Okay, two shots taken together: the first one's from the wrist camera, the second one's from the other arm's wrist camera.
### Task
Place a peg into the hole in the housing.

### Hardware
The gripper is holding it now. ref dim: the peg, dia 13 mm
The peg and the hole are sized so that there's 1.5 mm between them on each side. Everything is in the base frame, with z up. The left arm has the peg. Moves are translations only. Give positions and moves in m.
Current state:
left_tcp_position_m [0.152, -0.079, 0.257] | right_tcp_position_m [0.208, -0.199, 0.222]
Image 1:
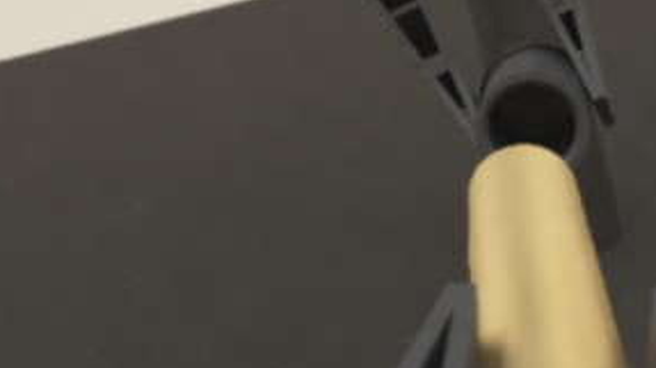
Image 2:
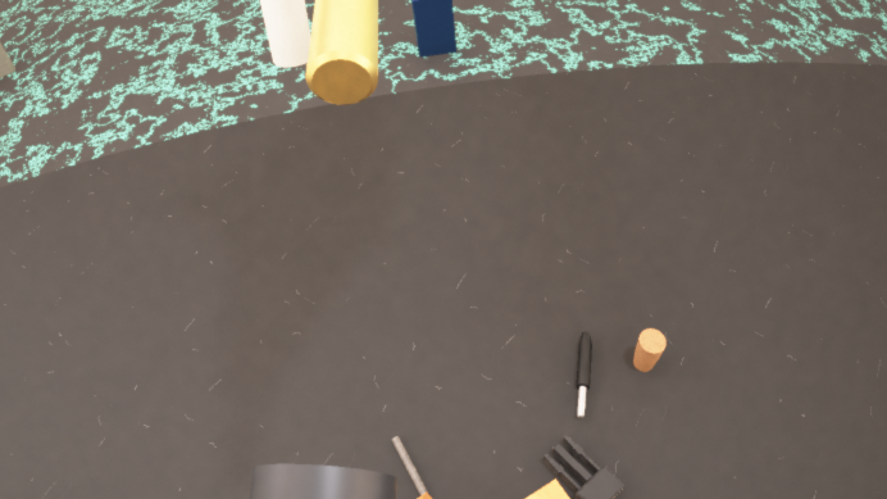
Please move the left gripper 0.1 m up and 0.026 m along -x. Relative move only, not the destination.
[-0.026, 0.000, 0.100]
